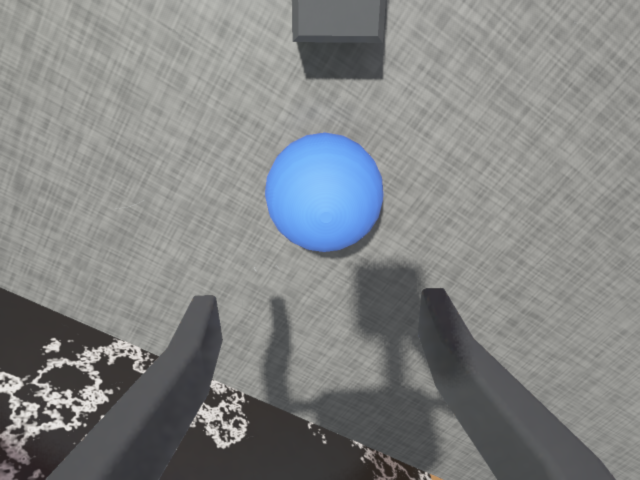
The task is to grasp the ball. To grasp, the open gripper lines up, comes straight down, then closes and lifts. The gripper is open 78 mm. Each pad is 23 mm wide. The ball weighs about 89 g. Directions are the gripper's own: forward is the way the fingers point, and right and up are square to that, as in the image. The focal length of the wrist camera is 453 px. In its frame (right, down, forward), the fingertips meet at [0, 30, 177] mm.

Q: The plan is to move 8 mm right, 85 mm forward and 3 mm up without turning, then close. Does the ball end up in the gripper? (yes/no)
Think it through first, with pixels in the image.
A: Open fingertips: [261, 220] and [401, 216]
Their height above the table: 41 mm
Way in: clear.
The fingers overlap it by 24 mm from their tips.
Width at the pads: 62 mm
Once gripped, the pads press on it about 15° from head-on.
Weight: about 89 g
Center of mass: [324, 193], 12 mm horizontally from the middle of where it's gripped
The pads can hold that.
Answer: yes
